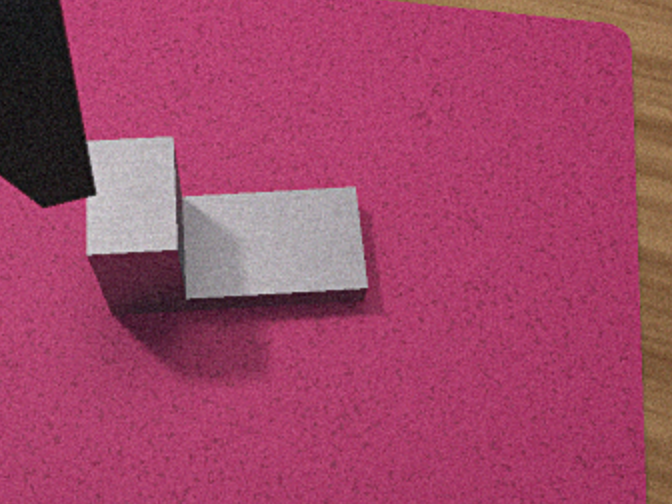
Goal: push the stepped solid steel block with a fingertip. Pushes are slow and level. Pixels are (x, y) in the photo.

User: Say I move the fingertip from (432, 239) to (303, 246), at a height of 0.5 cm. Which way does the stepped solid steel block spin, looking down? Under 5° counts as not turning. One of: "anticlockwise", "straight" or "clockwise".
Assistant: straight
